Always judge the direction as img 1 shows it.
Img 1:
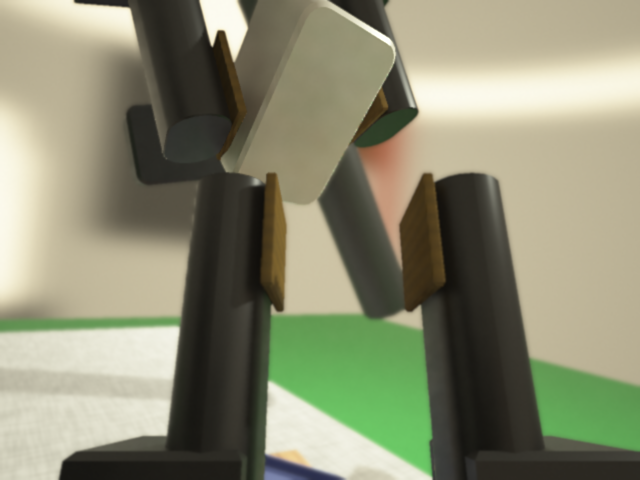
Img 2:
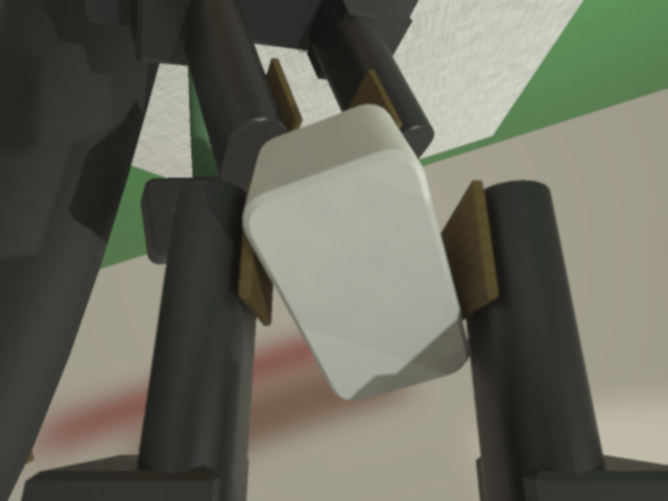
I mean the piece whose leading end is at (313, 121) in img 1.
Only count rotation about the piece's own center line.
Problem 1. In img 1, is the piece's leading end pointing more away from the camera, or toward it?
toward
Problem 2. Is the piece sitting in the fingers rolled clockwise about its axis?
yes
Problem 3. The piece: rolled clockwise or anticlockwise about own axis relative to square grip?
clockwise
